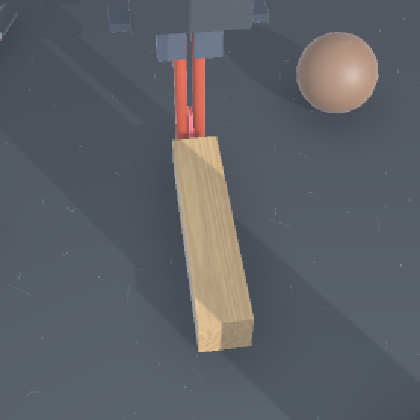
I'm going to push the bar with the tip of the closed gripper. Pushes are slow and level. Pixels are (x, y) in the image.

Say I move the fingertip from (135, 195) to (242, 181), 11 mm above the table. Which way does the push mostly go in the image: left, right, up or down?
right

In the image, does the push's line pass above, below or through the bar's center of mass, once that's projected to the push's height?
Above it

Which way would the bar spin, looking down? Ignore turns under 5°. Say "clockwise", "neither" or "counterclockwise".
clockwise
